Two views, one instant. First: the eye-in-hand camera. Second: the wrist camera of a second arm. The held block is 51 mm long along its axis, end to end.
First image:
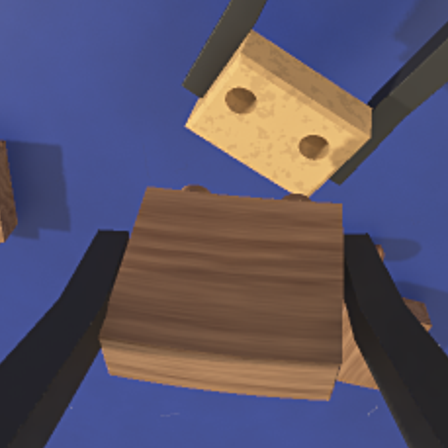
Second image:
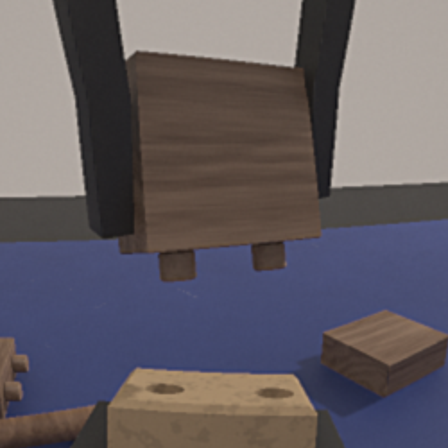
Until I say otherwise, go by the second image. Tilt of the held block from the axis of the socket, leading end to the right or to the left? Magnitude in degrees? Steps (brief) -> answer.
Leading end at x=226, y=274
50 mm back along its center line: x=210, y=74
If it were straight, that would be at x=233, y=73
The difference has a component of 23.4 px to the left
At about 3.96 px/mm, that's 23.4 / 3.96 = 5.9 mm
Its back end leans asin(5.9 / 50) = 7° that way, so its leading end points to the right
So: right, 7 degrees

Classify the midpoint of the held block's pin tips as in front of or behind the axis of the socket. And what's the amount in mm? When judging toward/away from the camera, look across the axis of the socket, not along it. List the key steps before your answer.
The second image: leading end at x=226, y=274, socket at x=219, y=391
The first image: leading end at x=246, y=199, socket at x=278, y=124
Let g be the gap along the axis, d the offset away from the second image's camera, and s the offset to the right in the second image
s ≈ 0.4 mm
In the second image it looks 28.2 mm out along the axis: 0.96 g + 0.27 d = 28.2
In the first image it looks 20.9 mm out along the axis: 0.6 g + 0.74 d - 0.3 s = 20.9
Solving: g = 27.7 mm, d = 5.9 mm
So: behind, 5.9 mm

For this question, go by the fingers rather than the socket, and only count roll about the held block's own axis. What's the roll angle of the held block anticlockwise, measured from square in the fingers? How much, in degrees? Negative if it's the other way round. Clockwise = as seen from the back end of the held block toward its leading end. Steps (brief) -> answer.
Across its leading end, its midline runs from x=162, y=282 to x=282, y=267
Square in the fingers, that would run from x=162, y=282 to x=282, y=267
So it's rolled about 0°
So: 0

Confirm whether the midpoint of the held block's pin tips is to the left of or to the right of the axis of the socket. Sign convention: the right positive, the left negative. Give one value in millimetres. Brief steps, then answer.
Leading end at x=226, y=274, socket at x=219, y=391
Gap along the axis ≈ 27.6 mm
Pushed straight in, it lands at x=221, y=385
Its miss has a component of 1.5 px to the right
Scale that way ≈ 4.18 px/mm
Offset = 1.5 / 4.18 = 0.4 mm
So: 0.4

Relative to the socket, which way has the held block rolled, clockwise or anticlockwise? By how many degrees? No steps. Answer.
anticlockwise, 31 degrees

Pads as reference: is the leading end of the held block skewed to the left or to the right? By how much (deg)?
left, 6 degrees
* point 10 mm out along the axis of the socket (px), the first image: x=272, y=145
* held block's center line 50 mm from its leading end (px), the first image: x=218, y=369
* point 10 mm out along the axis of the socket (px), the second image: x=221, y=350
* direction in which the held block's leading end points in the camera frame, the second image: [0.08, 0.99, -0.14]
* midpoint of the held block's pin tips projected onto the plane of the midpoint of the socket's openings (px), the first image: x=265, y=136

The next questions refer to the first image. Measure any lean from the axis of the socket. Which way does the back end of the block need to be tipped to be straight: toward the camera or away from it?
The back end needs to be tipped toward the camera.

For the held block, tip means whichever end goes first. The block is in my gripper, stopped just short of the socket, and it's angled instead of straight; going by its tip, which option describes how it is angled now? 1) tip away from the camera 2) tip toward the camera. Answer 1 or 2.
2

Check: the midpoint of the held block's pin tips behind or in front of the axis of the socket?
behind

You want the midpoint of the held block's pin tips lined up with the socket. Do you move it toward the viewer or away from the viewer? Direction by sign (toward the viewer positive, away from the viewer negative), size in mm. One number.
5.5
